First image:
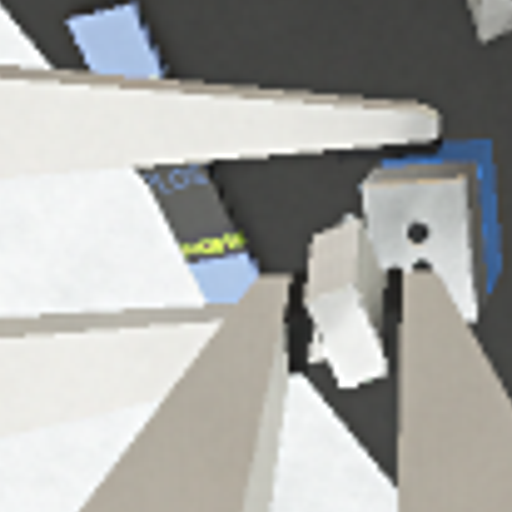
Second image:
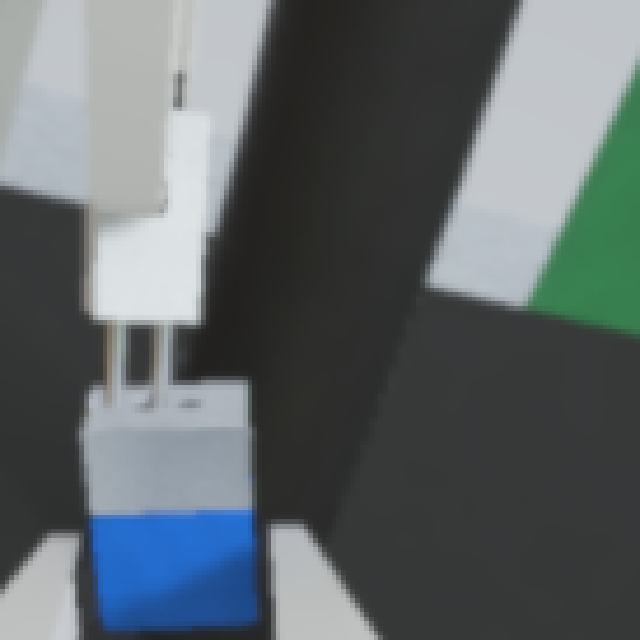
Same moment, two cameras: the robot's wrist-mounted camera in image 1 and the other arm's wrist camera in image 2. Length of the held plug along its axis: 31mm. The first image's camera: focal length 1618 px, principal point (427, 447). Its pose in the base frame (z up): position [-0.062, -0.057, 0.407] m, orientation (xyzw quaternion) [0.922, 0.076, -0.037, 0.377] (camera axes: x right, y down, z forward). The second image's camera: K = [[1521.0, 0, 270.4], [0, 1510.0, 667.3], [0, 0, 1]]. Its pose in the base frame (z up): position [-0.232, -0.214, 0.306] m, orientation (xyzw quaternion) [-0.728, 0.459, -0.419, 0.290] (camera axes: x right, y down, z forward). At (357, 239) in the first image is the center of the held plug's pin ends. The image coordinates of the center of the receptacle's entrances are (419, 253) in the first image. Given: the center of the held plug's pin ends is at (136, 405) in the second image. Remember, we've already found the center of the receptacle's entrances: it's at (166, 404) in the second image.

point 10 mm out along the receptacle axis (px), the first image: (406, 273)
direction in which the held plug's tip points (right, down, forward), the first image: [-0.01, -0.46, 0.89]
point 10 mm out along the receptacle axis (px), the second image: (160, 319)
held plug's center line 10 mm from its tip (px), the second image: (140, 314)
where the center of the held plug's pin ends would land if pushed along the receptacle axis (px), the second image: (138, 428)
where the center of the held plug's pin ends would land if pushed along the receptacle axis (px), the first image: (361, 234)

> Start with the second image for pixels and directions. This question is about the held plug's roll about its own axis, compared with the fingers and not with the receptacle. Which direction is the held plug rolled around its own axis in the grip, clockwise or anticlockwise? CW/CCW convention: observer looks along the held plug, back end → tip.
anticlockwise

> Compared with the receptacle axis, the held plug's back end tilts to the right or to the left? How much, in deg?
right, 7°

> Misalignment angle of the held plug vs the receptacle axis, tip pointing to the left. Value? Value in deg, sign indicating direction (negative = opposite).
7

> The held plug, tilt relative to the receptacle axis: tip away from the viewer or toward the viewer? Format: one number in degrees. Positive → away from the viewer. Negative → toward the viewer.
-9

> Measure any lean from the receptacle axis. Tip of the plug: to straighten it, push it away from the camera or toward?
Away

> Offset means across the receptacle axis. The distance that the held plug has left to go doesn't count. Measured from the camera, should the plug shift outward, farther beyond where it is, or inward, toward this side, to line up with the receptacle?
Outward

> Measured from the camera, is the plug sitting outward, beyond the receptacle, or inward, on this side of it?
Inward

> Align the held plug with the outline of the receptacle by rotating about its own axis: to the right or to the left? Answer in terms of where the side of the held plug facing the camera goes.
left
